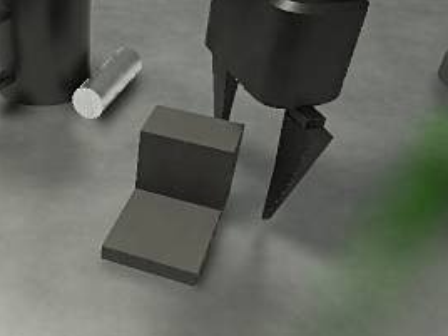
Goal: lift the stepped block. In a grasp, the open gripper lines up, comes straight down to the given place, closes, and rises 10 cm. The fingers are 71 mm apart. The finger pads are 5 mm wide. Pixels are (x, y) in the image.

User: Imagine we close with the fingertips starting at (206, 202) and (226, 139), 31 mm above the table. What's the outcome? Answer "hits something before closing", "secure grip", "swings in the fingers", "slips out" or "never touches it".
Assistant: secure grip
